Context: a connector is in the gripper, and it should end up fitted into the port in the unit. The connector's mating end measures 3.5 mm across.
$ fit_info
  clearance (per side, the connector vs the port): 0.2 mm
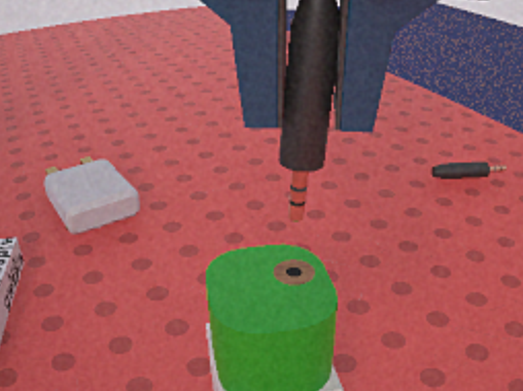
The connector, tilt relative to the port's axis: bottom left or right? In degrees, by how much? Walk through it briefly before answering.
Bottom at [295, 219]
30 mm back along its center line: [309, 88]
If it were straight, that would be at [299, 88]
The difference has a component of 10.1 px right
At about 5.12 px/mm, that's 10.1 / 5.12 = 2.0 mm
Its rear end leans asin(2.0 / 30) = 4° that way, so its bottom points left
So: left, 4°

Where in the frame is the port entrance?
[294, 272]

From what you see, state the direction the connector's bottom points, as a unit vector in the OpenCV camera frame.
[-0.10, 0.89, 0.45]

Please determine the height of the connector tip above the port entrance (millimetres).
14.6 mm

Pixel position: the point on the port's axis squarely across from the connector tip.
[295, 219]

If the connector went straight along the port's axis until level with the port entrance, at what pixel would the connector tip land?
[294, 272]
